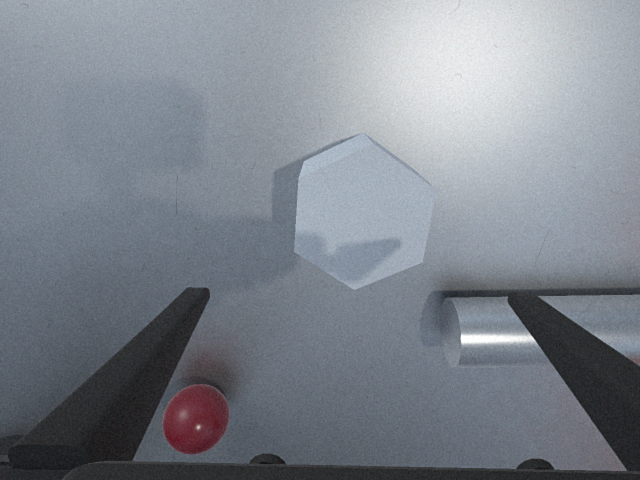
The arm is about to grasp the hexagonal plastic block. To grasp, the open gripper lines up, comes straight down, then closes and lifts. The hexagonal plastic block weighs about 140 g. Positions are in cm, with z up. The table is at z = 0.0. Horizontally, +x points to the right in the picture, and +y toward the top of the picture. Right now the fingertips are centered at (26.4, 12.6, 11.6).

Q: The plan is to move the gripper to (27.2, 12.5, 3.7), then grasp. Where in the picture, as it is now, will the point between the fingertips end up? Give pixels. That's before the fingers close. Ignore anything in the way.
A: (363, 217)

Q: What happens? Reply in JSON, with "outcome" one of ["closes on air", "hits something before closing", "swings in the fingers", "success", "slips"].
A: {"outcome": "success"}
